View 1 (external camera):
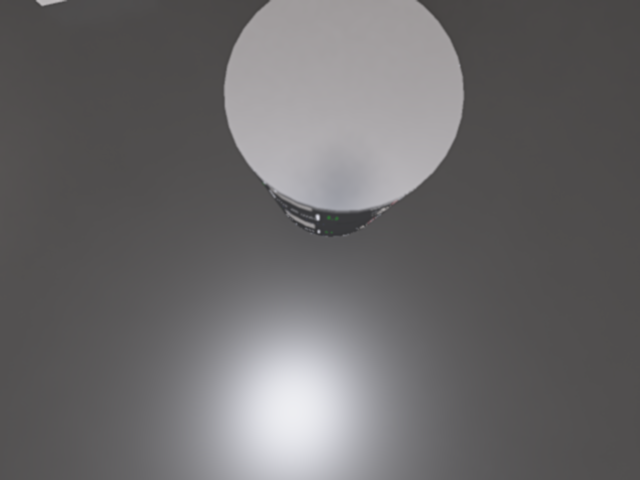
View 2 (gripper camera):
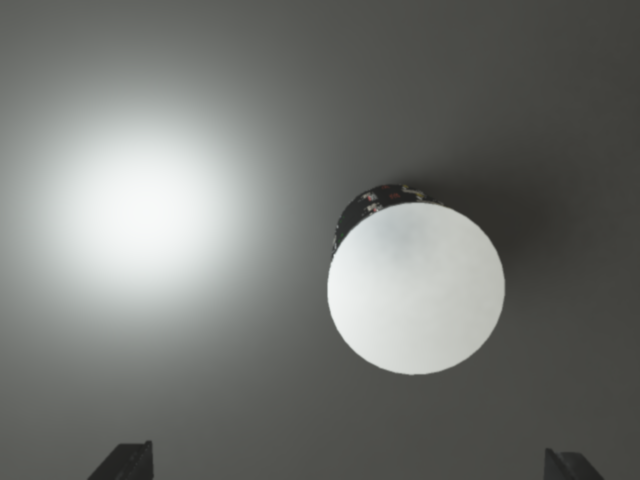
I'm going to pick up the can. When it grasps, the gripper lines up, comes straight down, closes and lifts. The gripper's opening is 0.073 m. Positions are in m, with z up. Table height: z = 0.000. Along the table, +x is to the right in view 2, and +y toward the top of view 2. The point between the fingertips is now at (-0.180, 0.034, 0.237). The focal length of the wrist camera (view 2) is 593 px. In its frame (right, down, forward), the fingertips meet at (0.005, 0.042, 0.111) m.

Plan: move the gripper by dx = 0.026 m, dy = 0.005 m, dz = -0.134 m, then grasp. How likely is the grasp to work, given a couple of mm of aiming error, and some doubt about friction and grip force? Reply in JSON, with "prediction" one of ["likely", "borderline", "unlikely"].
{"prediction": "likely"}

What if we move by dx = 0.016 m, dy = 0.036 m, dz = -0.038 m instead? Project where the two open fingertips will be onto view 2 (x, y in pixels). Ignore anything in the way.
(261, 241) and (567, 242)

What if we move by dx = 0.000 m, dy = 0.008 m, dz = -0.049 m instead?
(210, 336) and (484, 339)
